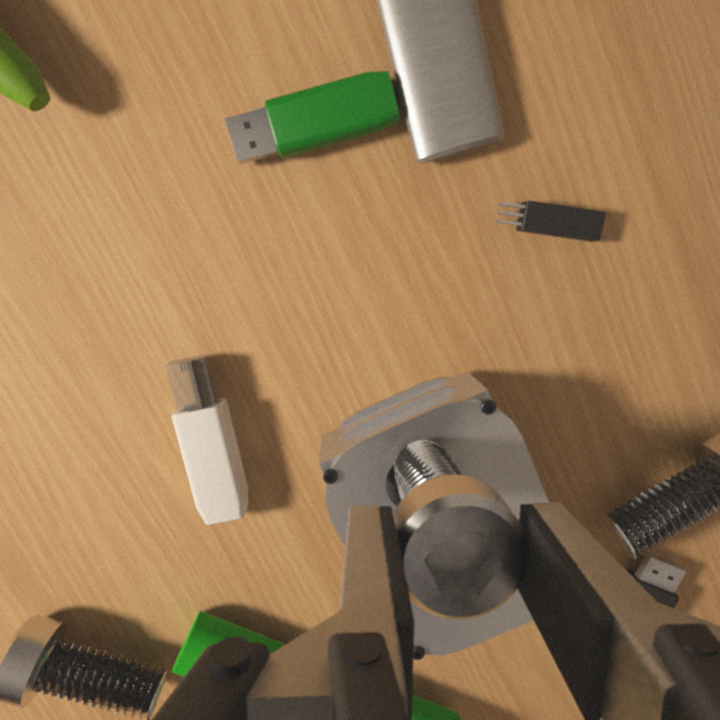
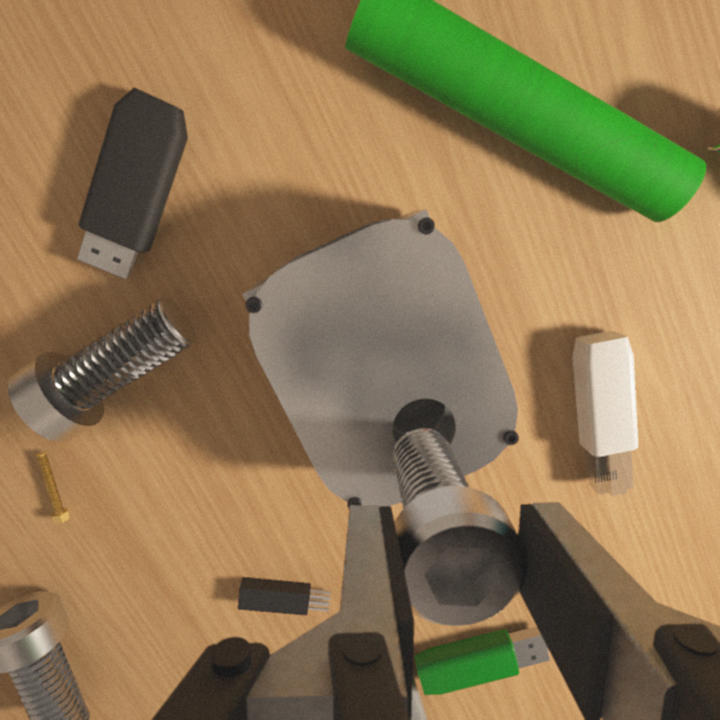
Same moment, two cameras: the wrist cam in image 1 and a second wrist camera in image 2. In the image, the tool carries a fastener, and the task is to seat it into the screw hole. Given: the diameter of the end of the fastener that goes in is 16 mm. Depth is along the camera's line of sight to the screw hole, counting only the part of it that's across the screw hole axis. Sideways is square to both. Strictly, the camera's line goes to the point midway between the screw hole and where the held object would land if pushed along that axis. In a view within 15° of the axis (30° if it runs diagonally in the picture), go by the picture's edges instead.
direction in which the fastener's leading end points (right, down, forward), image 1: [-0.04, -0.16, 0.99]
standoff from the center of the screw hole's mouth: 2.8 mm
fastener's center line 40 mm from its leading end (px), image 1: x=453, y=539
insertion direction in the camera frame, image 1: [-0.04, -0.19, 0.98]
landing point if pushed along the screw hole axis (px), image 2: x=419, y=449
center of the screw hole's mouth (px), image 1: x=416, y=483
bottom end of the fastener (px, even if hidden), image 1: x=422, y=466

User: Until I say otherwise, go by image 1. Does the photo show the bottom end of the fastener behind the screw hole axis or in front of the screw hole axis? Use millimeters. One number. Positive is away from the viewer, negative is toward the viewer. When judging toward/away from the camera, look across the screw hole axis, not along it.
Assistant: -5.4

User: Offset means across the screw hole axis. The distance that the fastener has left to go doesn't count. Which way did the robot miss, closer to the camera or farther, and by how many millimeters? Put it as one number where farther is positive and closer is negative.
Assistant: -5.4 mm
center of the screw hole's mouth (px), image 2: x=424, y=428
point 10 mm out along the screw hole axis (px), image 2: x=430, y=443
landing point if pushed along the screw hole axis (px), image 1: x=421, y=462
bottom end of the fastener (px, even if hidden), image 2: x=421, y=454

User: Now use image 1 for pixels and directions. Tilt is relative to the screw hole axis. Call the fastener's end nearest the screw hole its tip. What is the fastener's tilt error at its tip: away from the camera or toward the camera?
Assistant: The tip is off by 2° away from the camera.

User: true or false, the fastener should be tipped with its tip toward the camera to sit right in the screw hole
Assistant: true
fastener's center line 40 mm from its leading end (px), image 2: x=453, y=547

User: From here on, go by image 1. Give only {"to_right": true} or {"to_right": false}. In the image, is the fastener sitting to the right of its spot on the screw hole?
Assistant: {"to_right": true}

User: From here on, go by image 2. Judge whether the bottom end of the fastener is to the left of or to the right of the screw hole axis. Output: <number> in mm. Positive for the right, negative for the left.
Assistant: -3.2

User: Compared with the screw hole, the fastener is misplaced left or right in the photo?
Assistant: Left
